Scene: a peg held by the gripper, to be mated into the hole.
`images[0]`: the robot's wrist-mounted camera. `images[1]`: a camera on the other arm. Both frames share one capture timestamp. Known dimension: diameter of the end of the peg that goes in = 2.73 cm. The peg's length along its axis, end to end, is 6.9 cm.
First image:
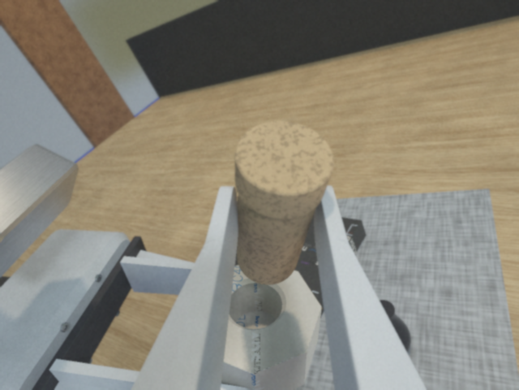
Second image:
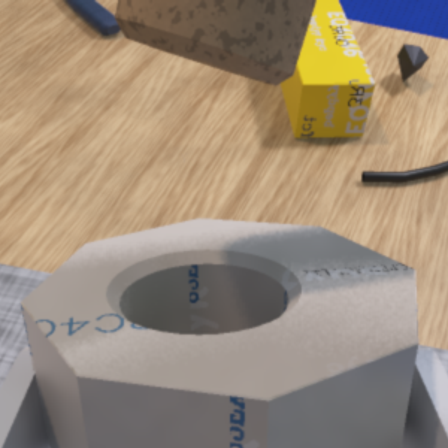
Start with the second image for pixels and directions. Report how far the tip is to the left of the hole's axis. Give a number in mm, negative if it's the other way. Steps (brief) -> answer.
Tip at (201, 62), hole at (203, 286)
Gap along the axis ≈ 33.5 mm
Pushed straight in, it lands at (207, 269)
Its miss has a component of 3.9 px to the right
Scale that way ≈ 5.82 px/mm
Offset = 3.9 / 5.82 = 0.7 mm
=> -0.7
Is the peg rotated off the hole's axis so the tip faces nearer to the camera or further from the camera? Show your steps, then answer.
If it were straight, the peg would be seen about 83° from end-on
It's seen about 91° from end-on
Its rear end leans 91 - 83 = 8° further from the camera, so its tip points nearer to the camera
=> Nearer
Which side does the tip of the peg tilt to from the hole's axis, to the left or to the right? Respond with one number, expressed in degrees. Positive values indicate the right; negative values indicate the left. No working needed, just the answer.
-18
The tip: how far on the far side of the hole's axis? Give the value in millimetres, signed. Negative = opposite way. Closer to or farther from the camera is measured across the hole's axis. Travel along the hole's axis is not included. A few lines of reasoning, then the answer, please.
The second image: tip at (201, 62), hole at (203, 286)
The first image: tip at (266, 257), hole at (254, 301)
Let g be the gap along the axis, d the offset away from the second image's camera, and s the offset to the right in the second image
s ≈ 0.7 mm
In the second image it looks 33.2 mm out along the axis: 0.9 g + 0.43 d = 33.2
In the first image it looks 6.8 mm across the axis (right is positive): 0.98 d - 0.2 s = 6.8
Solving: g = 33.5 mm, d = 7.1 mm
=> 7.1
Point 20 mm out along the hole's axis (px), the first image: (253, 275)
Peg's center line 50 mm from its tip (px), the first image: (278, 192)
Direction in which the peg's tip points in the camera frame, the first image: [-0.06, 0.59, 0.81]
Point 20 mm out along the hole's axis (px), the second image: (200, 166)
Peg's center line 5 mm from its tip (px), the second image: (211, 26)
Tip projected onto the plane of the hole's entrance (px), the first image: (268, 304)
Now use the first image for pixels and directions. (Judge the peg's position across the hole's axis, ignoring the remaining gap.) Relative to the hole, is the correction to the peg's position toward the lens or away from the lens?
Away from the lens
